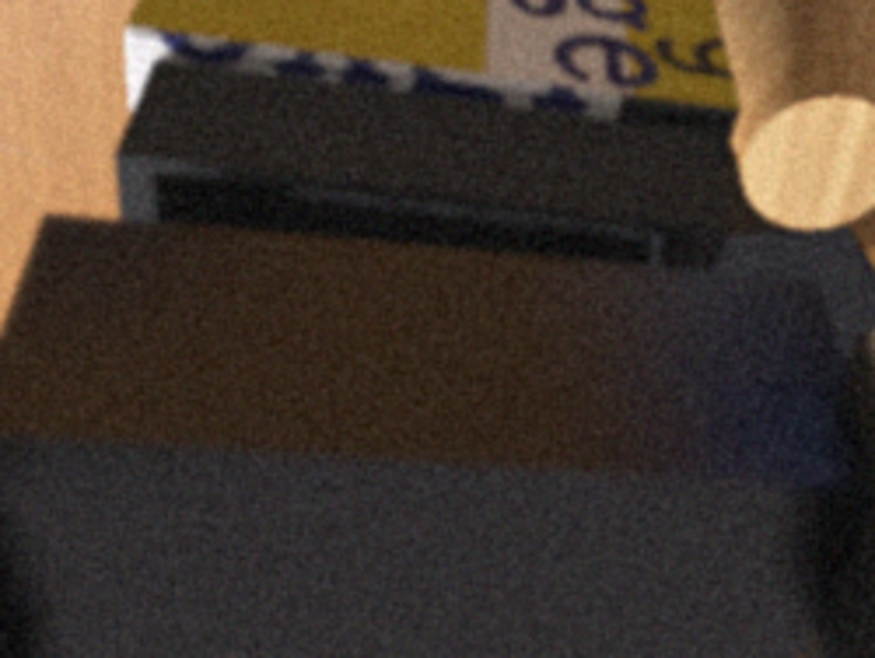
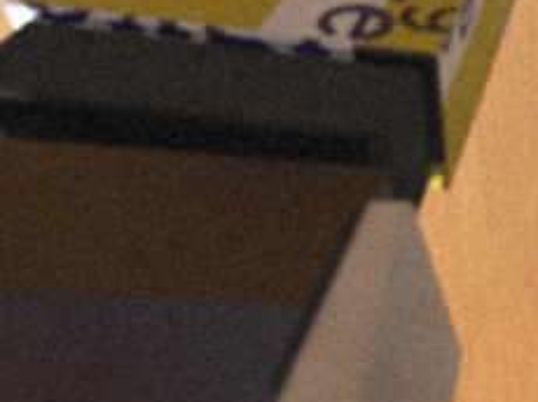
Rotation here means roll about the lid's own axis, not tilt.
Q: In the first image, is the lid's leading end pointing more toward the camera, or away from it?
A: Away
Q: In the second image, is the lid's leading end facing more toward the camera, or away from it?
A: Away
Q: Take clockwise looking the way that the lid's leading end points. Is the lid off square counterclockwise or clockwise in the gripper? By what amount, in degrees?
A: Clockwise, 9 degrees
